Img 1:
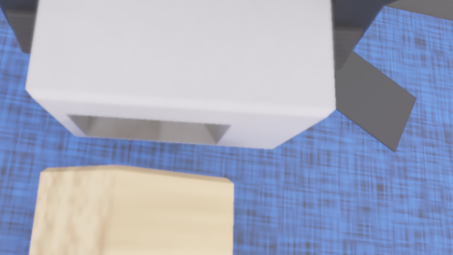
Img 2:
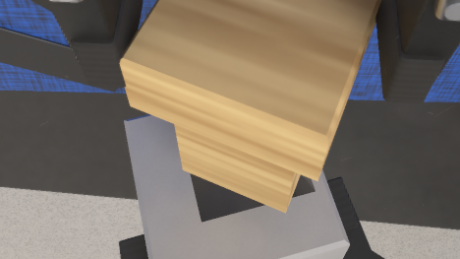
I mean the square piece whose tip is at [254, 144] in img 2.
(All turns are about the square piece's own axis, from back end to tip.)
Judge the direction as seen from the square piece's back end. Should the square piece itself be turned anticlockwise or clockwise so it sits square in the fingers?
anticlockwise

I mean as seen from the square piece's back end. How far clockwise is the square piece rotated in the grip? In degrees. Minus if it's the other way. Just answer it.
+19.9

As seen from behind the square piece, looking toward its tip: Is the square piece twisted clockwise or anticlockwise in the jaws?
clockwise
